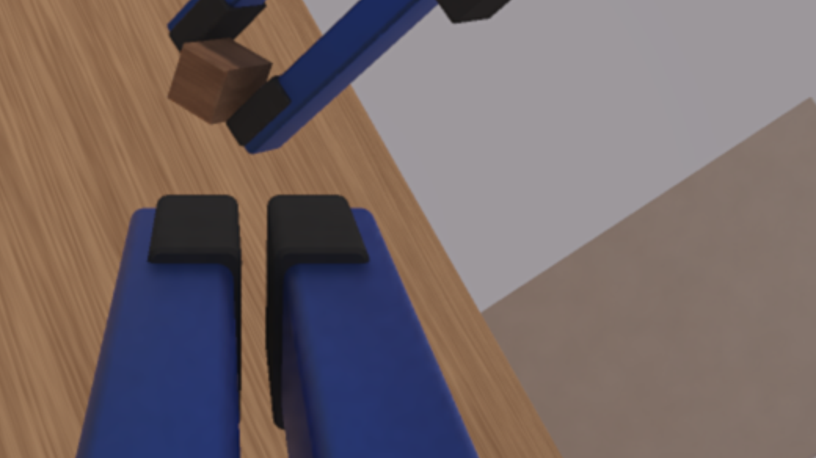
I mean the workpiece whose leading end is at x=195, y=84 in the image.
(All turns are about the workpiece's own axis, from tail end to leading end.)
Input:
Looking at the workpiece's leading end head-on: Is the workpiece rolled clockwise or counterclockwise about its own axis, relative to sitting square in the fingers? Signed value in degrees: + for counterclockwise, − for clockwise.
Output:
27.2
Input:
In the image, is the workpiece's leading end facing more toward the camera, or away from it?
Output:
Toward
